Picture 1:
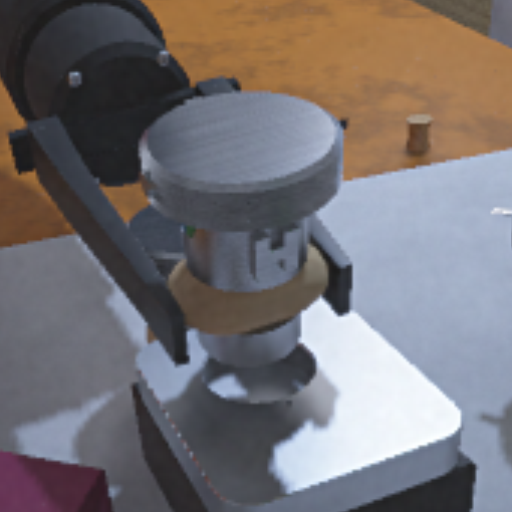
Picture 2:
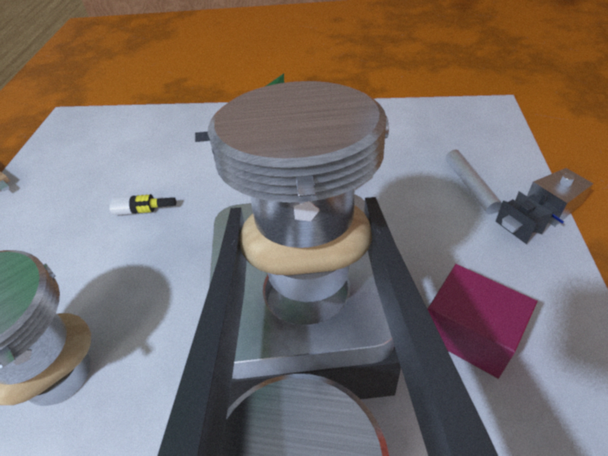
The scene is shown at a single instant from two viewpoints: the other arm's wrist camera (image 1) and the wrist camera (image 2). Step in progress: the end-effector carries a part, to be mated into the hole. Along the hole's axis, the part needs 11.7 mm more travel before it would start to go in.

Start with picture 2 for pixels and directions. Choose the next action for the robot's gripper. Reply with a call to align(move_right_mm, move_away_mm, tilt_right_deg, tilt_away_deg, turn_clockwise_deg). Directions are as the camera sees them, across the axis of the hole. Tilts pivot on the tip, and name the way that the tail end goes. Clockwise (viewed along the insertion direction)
align(-1.6, 1.4, -1, -6, 0)
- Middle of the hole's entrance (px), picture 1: (258, 366)
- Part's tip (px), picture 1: (249, 334)
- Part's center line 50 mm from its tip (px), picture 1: (242, 189)
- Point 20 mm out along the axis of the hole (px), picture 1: (254, 311)
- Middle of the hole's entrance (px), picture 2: (306, 286)
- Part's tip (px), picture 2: (308, 272)
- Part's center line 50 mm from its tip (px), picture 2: (300, 161)
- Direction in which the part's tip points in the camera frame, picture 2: [0.06, 0.75, 0.65]
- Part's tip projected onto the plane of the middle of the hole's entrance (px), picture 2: (310, 289)
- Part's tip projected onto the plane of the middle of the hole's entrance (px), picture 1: (251, 365)
